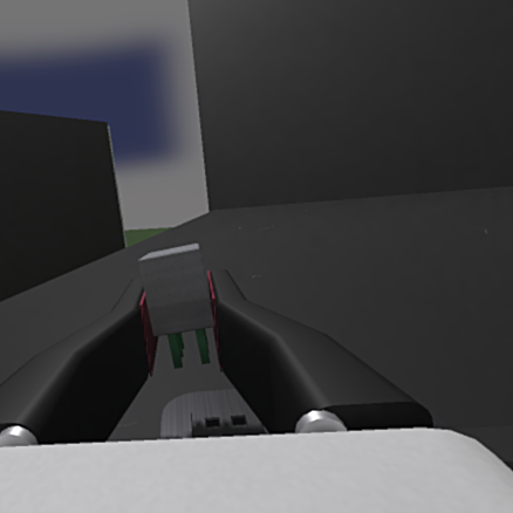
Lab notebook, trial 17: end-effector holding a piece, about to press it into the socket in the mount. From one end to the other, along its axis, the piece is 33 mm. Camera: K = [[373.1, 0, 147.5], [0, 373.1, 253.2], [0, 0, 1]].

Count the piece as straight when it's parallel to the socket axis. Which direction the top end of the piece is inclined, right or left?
It is inclined to the left.
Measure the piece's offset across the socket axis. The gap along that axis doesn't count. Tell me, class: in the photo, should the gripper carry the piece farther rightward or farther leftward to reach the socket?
It should carry it farther rightward.
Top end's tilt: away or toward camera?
away
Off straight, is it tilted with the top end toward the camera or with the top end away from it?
Top away
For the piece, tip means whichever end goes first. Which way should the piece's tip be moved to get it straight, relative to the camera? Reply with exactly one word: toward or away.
away
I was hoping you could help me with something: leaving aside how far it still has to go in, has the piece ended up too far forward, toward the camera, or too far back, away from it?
back
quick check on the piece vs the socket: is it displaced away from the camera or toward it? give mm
away from the camera, 12 mm
